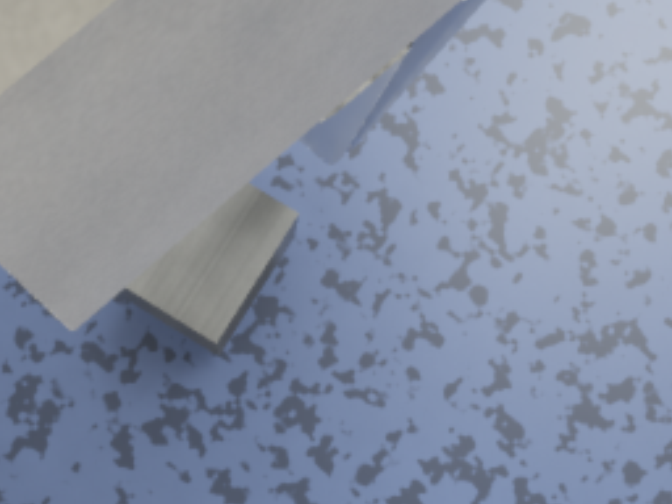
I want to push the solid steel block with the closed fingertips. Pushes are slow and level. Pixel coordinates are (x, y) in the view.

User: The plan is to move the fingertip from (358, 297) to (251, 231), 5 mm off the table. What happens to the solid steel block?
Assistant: It slides, and turns counterclockwise by about 40° (seen from above).

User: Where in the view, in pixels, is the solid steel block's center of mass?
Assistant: (211, 259)
